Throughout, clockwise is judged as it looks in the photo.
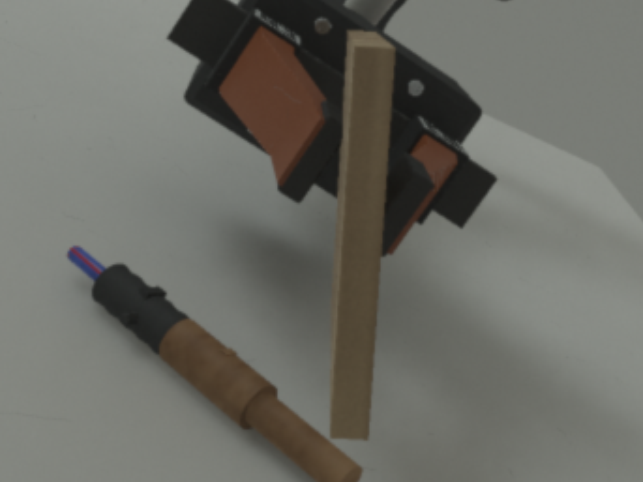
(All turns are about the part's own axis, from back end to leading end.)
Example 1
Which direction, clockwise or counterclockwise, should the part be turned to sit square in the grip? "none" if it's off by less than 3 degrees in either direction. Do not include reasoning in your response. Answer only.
clockwise

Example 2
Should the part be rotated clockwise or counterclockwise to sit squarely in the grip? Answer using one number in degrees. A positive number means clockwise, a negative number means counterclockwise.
30.2
